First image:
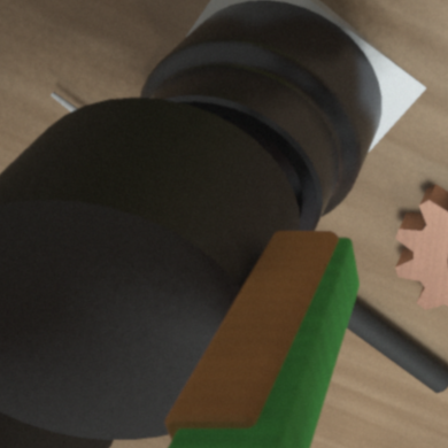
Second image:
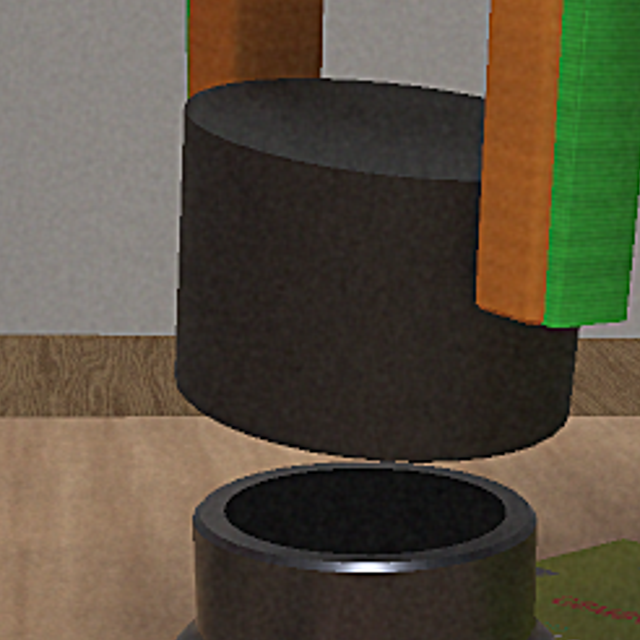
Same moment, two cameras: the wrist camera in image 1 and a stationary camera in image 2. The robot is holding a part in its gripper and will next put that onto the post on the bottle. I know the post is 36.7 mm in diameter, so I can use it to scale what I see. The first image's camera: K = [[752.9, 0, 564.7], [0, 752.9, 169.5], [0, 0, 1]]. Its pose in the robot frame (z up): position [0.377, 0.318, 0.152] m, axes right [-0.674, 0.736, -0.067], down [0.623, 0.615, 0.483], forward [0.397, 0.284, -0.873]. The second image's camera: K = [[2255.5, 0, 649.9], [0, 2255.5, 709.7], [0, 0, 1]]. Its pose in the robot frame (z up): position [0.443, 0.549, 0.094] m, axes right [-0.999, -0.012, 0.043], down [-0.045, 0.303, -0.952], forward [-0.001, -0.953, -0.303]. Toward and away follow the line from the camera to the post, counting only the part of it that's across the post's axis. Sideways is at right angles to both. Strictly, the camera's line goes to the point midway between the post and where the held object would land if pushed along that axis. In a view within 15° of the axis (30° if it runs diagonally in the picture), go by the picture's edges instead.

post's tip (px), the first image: (218, 188)
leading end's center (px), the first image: (167, 212)
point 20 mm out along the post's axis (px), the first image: (168, 259)
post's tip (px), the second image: (366, 508)
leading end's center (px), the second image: (374, 392)
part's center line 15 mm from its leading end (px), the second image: (385, 255)
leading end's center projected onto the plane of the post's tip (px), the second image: (375, 496)
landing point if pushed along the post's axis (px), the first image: (196, 173)

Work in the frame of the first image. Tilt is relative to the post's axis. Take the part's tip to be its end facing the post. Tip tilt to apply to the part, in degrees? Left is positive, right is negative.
-3°

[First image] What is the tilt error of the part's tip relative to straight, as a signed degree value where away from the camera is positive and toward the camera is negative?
+5°

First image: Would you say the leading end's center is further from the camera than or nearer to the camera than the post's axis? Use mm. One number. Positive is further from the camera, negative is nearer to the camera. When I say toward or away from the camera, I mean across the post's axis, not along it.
-0.5

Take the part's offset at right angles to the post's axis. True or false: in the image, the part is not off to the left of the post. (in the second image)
True

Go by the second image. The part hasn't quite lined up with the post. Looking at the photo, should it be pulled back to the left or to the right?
It should be pulled back to the left.
